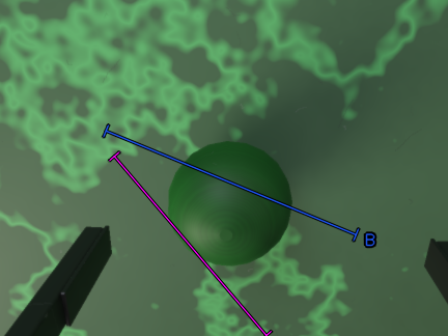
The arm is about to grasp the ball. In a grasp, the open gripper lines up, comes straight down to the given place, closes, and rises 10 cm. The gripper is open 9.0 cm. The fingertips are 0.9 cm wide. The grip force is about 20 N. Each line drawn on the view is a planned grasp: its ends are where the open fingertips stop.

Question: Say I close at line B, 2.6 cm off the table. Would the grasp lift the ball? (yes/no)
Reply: yes
